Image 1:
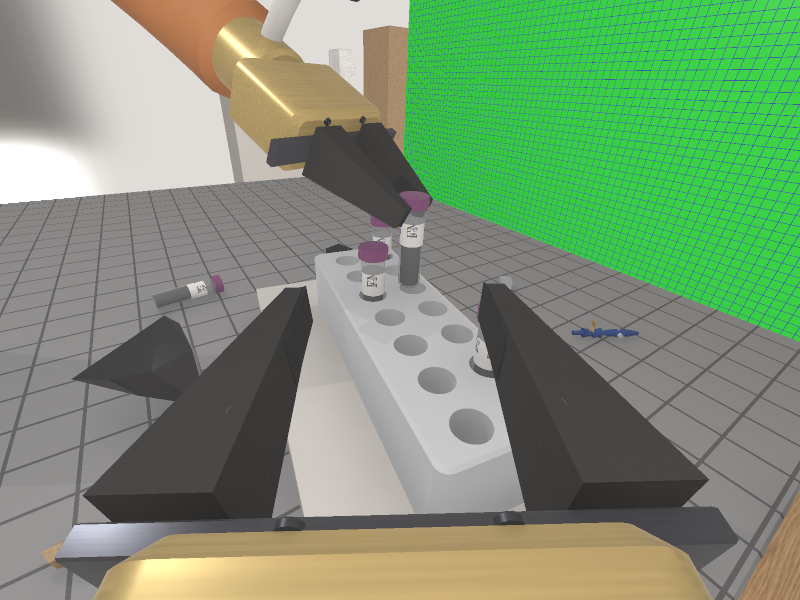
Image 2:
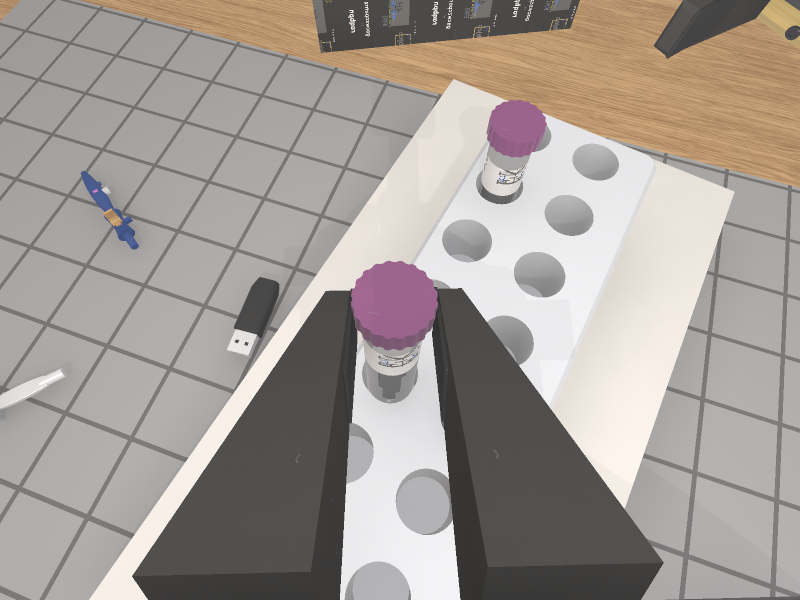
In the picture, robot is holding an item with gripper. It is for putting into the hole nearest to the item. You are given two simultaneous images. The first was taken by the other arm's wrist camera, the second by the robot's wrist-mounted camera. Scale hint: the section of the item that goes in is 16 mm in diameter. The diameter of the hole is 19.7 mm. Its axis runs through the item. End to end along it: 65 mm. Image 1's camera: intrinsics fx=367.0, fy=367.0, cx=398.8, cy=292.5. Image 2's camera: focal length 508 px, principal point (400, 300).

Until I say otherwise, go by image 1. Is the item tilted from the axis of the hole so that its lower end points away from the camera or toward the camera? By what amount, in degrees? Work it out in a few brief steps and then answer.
If it were straight, the item would be seen about 62° from end-on
It's seen about 60° from end-on
Its upper end leans 62 - 60 = 2° toward the camera, so its lower end points away from the camera
So: away, 2°
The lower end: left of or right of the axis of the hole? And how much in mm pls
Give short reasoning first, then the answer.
Lower end at (408, 282), hole at (412, 287)
Gap along the axis ≈ 2.6 mm
Pushed straight in, it lands at (408, 286)
Its miss has a component of 4.3 px left
Scale that way ≈ 1.36 px/mm
Offset = 4.3 / 1.36 = 3.2 mm
So: left, 3.2 mm
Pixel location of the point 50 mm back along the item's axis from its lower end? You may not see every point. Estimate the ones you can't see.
(412, 217)
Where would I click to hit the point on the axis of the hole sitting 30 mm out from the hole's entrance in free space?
(415, 249)
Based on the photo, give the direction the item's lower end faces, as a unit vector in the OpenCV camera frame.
[-0.04, 0.85, 0.52]
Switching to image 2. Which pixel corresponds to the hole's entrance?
(390, 372)
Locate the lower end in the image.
(390, 381)
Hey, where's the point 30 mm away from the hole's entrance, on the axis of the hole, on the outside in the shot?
(388, 344)
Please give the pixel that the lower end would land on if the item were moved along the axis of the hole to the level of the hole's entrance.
(390, 383)
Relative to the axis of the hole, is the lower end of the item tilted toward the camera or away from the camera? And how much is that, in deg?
toward, 2°
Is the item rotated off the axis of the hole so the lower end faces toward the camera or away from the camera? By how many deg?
toward, 2°
